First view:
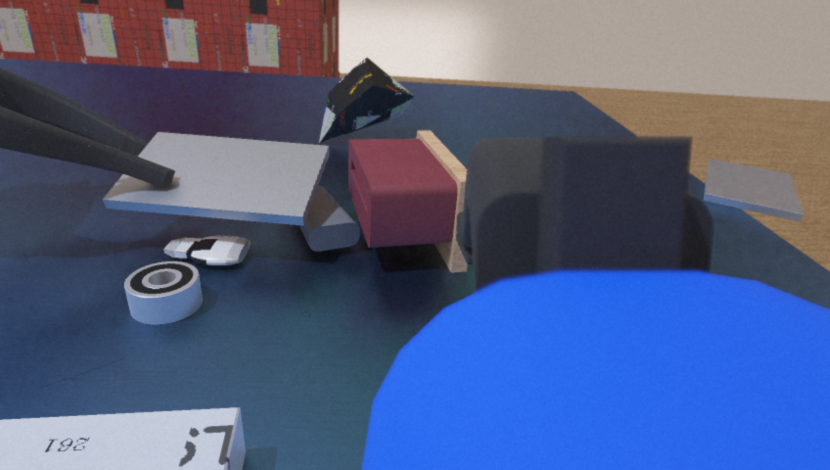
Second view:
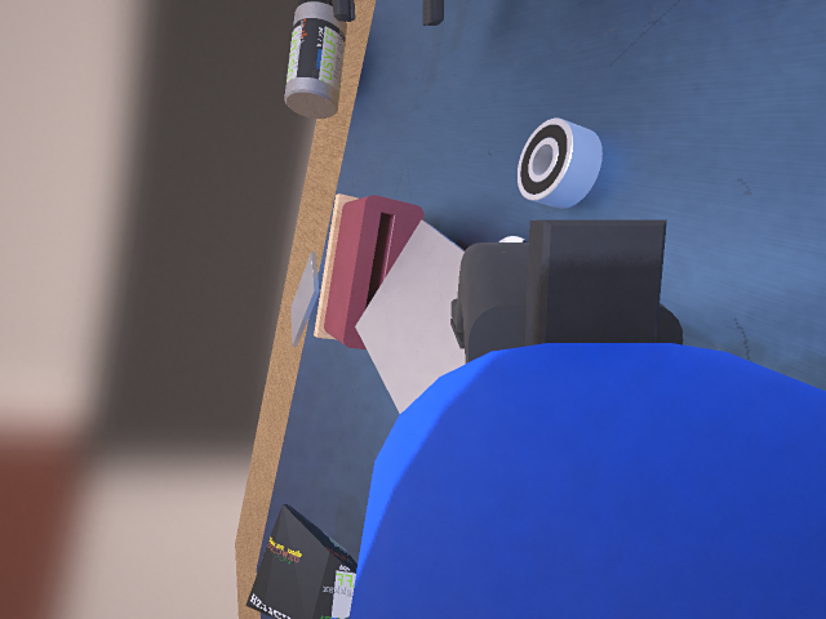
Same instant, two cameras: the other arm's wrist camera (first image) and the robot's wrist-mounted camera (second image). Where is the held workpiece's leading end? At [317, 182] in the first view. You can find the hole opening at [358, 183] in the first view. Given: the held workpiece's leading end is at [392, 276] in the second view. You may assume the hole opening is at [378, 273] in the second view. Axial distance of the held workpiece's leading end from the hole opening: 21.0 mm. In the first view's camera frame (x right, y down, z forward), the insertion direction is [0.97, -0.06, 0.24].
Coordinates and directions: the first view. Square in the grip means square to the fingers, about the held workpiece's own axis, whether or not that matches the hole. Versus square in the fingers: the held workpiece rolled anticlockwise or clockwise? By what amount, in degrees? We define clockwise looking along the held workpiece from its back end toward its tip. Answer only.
Clockwise, 28.3°
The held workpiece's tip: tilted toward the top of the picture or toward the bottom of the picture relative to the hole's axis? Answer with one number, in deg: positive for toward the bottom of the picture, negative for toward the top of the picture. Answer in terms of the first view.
6.6
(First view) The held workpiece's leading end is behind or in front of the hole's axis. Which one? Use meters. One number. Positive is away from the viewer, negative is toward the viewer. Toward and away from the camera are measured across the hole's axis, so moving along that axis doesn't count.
0.0003
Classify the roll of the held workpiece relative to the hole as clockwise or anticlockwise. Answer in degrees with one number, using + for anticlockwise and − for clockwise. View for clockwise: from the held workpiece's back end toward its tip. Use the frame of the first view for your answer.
-16.6
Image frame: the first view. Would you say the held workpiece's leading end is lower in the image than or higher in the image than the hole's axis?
Higher
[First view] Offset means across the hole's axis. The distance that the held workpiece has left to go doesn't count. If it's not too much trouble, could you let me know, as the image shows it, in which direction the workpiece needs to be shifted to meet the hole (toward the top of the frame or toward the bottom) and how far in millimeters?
Toward the bottom of the frame, 1.0 mm
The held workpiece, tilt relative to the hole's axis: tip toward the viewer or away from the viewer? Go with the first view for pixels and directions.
Toward
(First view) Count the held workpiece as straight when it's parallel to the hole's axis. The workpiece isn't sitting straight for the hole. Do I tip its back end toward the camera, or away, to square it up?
Toward
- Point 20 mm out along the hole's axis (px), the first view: [319, 184]
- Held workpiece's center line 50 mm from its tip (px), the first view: [220, 174]
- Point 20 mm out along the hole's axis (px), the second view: [393, 275]
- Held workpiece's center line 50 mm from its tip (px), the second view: [432, 326]
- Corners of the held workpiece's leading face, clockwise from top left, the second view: [421, 219], [430, 225], [364, 330], [355, 326]
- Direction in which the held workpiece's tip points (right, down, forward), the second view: [-0.34, -0.43, 0.84]
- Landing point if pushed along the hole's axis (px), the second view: [376, 274]
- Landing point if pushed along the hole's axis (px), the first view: [358, 181]
